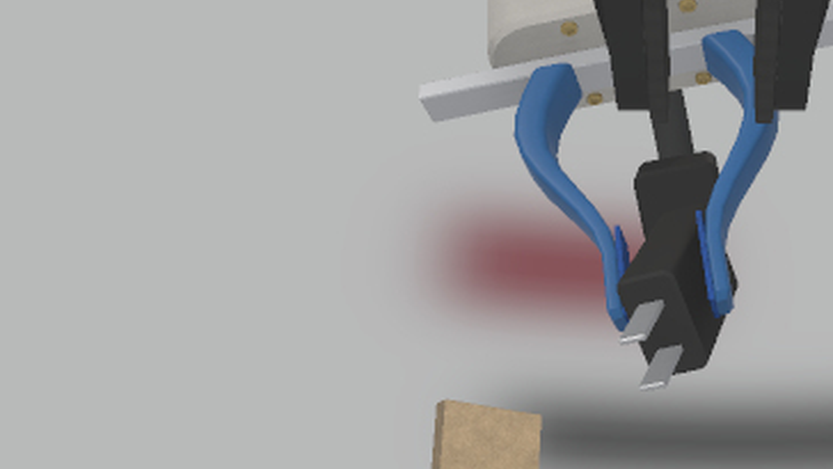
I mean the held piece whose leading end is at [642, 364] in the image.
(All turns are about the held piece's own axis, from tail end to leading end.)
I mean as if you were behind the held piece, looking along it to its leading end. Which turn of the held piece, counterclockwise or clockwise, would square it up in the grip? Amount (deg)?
9 degrees counterclockwise

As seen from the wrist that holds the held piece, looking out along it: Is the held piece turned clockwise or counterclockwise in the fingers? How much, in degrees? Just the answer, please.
9 degrees clockwise

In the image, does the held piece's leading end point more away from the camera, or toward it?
toward

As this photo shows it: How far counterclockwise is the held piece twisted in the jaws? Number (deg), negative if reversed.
9

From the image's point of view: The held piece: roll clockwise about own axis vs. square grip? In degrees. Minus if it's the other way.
-9
